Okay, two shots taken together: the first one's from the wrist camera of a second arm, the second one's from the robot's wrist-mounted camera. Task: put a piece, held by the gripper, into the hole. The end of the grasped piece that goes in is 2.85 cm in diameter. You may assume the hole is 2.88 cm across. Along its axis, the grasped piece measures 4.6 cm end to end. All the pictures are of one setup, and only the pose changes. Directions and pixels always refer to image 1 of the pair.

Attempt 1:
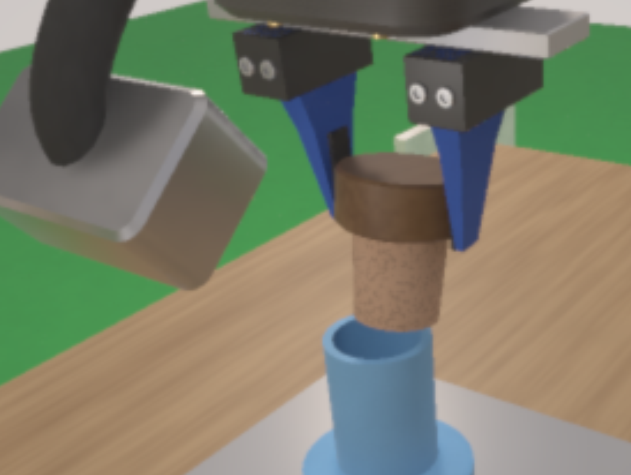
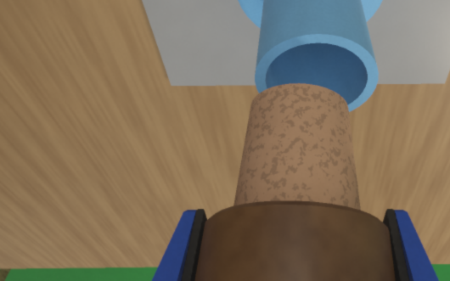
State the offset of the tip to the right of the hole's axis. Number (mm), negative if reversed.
6.4
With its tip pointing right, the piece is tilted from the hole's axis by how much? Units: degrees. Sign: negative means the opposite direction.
-7
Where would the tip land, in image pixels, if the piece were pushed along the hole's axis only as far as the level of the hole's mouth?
(397, 334)

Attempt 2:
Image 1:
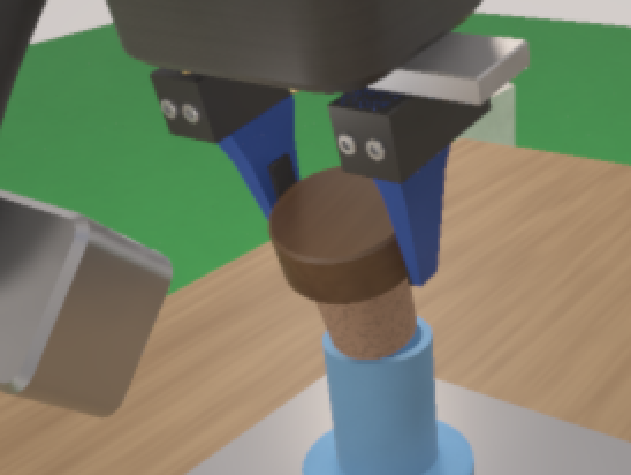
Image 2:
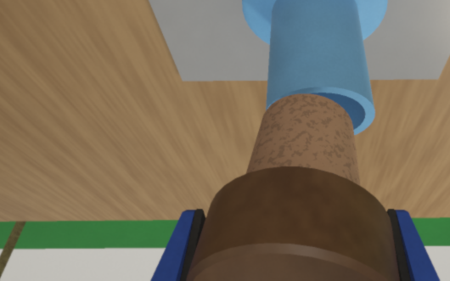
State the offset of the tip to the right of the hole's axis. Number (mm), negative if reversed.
-1.0
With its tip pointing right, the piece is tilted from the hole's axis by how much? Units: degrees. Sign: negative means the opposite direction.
8
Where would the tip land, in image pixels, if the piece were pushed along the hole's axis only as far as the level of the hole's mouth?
(375, 349)

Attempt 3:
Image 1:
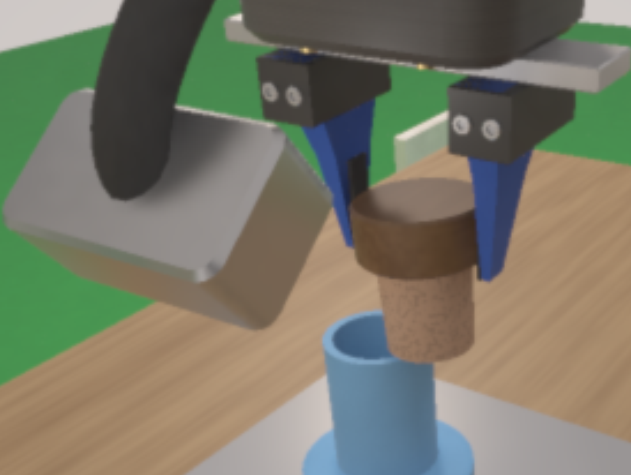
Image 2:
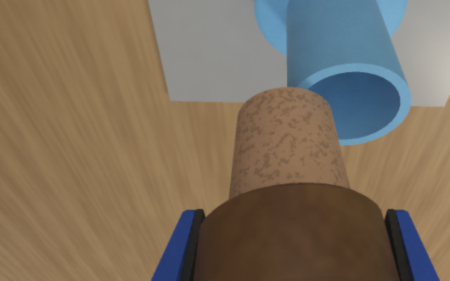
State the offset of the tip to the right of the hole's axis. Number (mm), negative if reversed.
16.6
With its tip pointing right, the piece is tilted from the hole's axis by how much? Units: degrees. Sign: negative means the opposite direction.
2
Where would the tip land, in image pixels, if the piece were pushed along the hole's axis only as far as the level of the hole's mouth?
(431, 344)

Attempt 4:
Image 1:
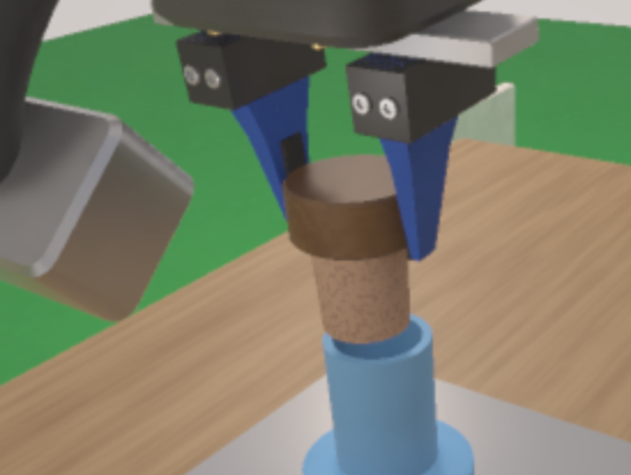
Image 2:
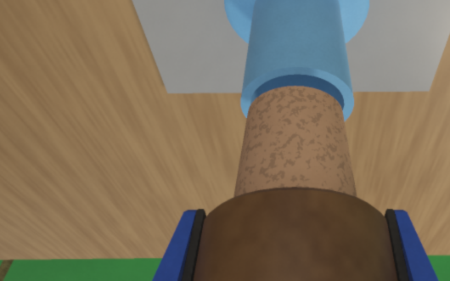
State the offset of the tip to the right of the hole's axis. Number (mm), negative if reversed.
-3.0
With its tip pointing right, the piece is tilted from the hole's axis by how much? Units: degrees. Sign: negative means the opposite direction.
0
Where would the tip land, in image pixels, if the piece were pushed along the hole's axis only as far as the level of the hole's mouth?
(368, 343)

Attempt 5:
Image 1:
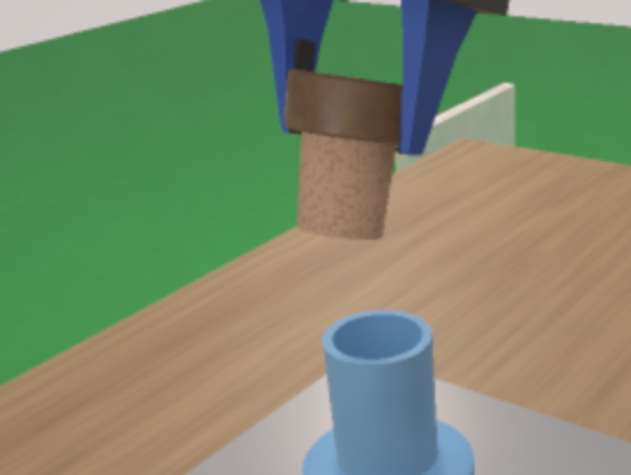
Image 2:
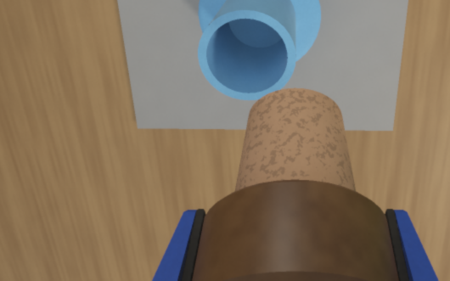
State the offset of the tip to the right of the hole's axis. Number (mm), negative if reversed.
-8.5
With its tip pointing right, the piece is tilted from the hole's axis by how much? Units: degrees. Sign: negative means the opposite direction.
-11
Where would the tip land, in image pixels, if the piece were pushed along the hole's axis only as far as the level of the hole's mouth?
(348, 314)
